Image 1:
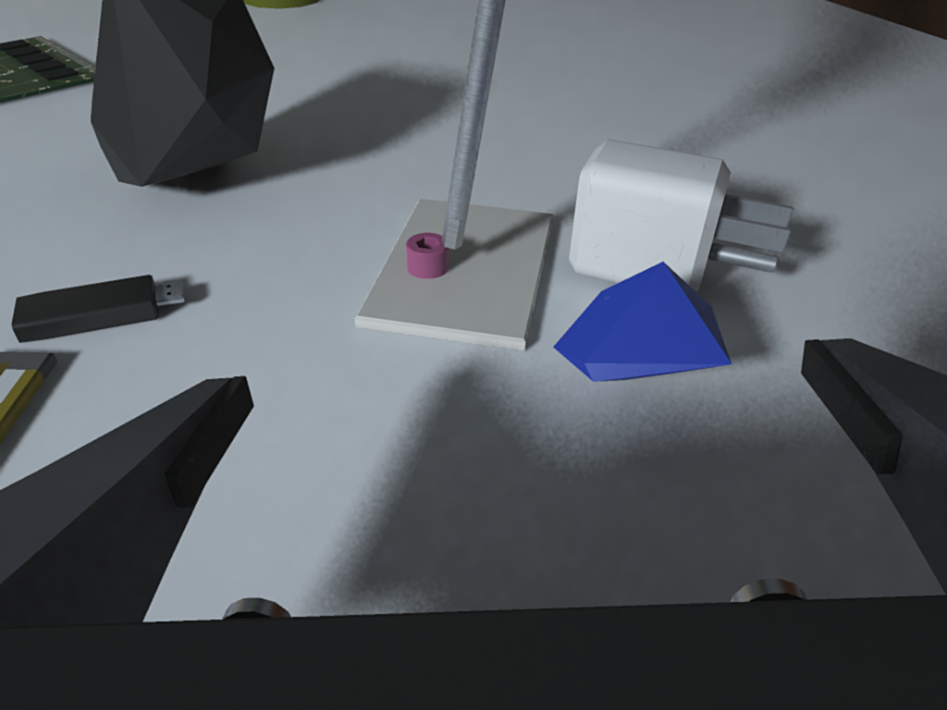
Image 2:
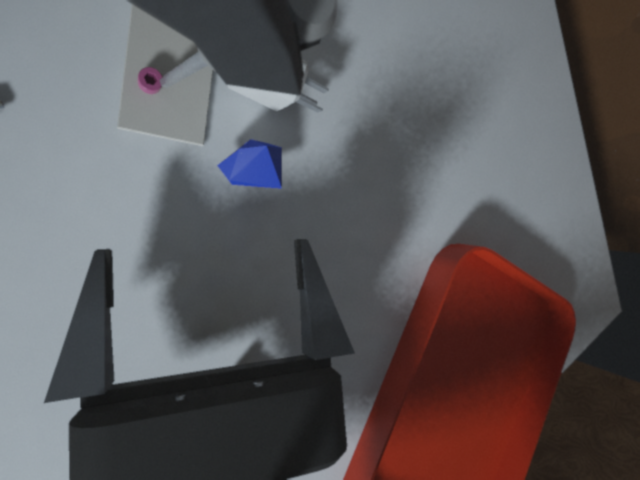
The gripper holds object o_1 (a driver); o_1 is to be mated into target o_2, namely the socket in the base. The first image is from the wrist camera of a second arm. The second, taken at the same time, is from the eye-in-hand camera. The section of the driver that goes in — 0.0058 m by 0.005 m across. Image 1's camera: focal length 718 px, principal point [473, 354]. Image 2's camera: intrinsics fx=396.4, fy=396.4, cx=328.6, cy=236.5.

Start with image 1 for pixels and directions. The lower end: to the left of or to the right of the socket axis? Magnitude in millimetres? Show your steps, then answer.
Lower end at [451, 244], socket at [427, 242]
Gap along the axis ≈ 0.5 mm
Pushed straight in, it lands at [451, 245]
Its miss has a component of 24.1 px right
Scale that way ≈ 3.62 px/mm
Offset = 24.1 / 3.62 = 6.7 mm
So: Right, 6.7 mm
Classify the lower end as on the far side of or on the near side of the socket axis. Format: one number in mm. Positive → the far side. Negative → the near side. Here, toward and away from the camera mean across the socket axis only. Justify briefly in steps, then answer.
Image 1: lower end at [451, 244], socket at [427, 242]
Image 2: lower end at [165, 82], socket at [150, 78]
Let g be the gap along the axis, d the offset away from image 1's camera, and s the offset to the right in image 1
s ≈ 6.7 mm
In image 1 it looks -0.4 mm out along the axis: 0.86 g + 0.51 d - 0.01 s = -0.4
In image 2 it looks 0.8 mm out along the axis: 0.27 g + 0.91 d + 0.31 s = 0.8
Solving: g = 0.5 mm, d = -1.6 mm
So: -1.6
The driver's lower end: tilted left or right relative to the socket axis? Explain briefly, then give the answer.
Lower end at [451, 244]
50 mm back along its center line: [480, 66]
If it were straight, that would be at [453, 56]
The difference has a component of 27.2 px right
At about 4.36 px/mm, that's 27.2 / 4.36 = 6.2 mm
Its tail end leans asin(6.2 / 50) = 7° that way, so its lower end points left
So: Left
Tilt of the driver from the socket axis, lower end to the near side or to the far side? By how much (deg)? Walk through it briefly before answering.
If it were straight, the driver would be seen about 59° from end-on
It's seen about 54° from end-on
Its tail end leans 59 - 54 = 5° to the near side, so its lower end points to the far side
So: Far side, 5°
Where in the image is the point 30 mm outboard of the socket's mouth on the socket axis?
[425, 138]
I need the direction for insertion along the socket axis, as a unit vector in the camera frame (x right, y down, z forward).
[-0.03, 0.77, 0.64]
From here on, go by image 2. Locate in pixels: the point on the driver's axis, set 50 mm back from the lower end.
[193, 64]
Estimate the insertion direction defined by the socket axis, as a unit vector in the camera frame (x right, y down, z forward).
[-0.46, -0.08, 0.88]
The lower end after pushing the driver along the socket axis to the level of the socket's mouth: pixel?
[164, 82]
